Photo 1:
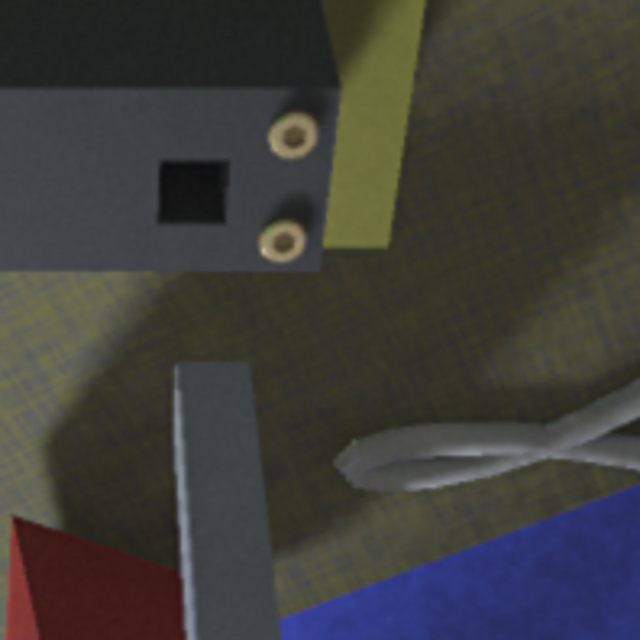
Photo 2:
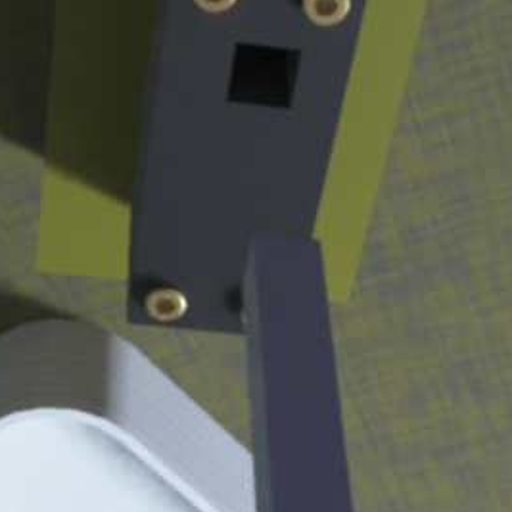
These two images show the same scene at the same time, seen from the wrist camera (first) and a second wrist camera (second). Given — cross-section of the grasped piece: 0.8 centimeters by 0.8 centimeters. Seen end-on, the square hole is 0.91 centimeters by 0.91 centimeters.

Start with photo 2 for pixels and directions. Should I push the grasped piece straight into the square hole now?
Yes. It's lined up and straight, so guide it straight in.
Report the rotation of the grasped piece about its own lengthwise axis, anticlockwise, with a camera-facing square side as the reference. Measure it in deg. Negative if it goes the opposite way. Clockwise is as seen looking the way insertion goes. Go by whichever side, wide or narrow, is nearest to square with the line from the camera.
-14.3
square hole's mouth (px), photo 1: [193, 193]
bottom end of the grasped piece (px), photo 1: [210, 392]
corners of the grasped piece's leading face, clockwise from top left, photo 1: [176, 362], [249, 362], [243, 420], [173, 420]
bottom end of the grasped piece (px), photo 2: [280, 263]
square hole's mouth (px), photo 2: [263, 76]
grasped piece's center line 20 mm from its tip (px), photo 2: [290, 374]
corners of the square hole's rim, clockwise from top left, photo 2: [235, 42], [302, 50], [290, 109], [225, 101]
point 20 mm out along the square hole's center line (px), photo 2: [269, 157]
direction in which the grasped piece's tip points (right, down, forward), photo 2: [-0.01, -0.72, 0.69]
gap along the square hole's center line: 42.7 mm
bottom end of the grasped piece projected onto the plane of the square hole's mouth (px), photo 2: [266, 76]
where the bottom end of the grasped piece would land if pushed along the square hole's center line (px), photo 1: [193, 196]
